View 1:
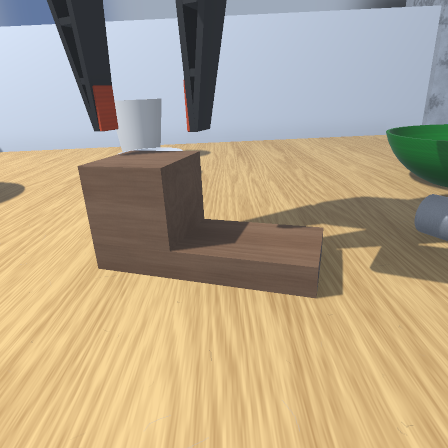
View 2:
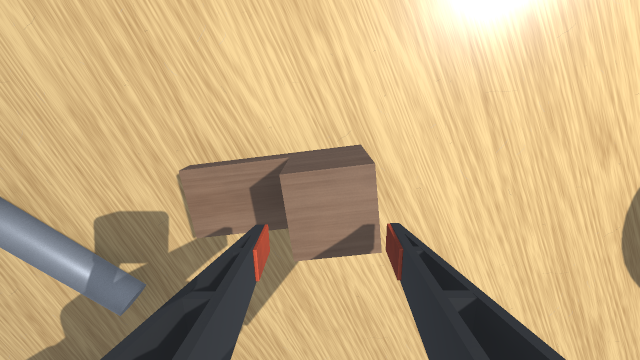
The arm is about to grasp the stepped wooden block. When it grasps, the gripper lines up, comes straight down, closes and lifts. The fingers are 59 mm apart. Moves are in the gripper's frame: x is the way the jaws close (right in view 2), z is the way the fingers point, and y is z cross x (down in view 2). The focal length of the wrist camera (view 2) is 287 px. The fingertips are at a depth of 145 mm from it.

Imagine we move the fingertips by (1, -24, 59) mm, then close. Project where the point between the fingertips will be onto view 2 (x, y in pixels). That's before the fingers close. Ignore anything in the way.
(327, 165)

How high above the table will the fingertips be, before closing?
20 mm

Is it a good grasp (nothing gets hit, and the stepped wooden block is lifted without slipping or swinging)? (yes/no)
yes

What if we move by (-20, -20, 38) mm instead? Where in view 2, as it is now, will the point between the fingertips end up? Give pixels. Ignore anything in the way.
(294, 179)

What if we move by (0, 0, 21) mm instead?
(327, 220)

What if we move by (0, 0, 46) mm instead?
(326, 204)

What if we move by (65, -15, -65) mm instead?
(572, 296)

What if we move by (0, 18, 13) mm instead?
(328, 256)

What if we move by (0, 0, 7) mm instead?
(327, 231)

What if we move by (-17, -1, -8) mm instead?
(290, 242)

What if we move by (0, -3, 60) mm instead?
(326, 194)
